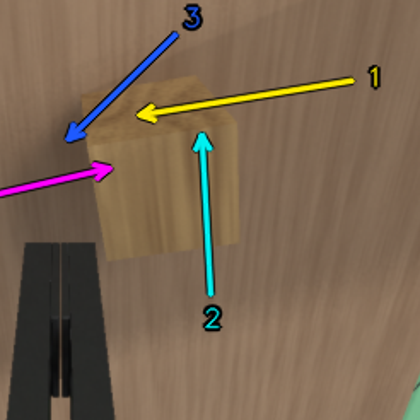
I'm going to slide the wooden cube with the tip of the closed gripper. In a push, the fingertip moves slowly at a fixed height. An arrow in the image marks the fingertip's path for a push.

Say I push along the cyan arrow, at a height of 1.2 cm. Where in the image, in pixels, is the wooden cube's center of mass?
[153, 162]

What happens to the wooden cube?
It slides, and turns counterclockwise by about 50° (seen from above).
